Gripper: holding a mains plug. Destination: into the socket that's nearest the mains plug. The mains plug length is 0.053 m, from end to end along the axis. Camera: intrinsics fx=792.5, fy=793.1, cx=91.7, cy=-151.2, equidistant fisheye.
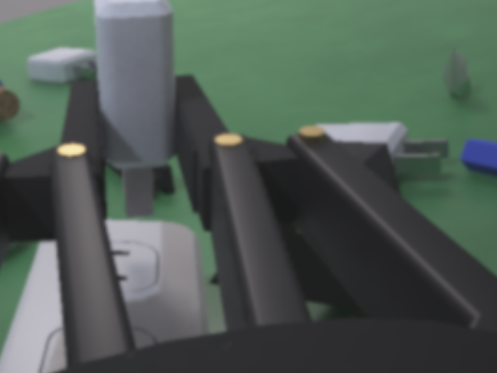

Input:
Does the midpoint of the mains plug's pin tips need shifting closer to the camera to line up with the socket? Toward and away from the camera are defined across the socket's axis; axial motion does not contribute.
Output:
yes
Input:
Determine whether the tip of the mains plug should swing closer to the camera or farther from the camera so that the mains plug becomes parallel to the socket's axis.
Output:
closer
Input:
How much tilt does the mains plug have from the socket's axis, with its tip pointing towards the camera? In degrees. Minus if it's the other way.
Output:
-5
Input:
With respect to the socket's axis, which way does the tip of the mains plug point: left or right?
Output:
right
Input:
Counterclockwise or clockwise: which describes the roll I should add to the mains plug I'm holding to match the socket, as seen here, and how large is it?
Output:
Clockwise, 6°.
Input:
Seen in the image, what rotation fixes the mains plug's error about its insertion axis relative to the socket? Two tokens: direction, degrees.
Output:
clockwise 6
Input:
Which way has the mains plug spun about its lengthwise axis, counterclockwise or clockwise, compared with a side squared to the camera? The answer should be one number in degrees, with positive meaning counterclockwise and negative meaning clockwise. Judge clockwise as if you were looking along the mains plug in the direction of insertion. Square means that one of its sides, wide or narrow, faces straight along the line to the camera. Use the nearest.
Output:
3
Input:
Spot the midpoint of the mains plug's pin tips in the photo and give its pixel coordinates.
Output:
[137, 204]
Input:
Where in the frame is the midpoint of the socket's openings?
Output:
[112, 264]
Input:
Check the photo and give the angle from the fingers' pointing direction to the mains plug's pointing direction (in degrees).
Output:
90°
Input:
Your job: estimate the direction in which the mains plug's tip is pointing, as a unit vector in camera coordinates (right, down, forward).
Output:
[0.04, 1.00, 0.04]
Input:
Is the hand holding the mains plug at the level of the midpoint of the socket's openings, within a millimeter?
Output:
no
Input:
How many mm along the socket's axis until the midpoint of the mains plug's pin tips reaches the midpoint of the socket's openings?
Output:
12 mm
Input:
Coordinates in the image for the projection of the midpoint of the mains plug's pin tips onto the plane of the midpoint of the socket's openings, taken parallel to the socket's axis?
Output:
[136, 248]
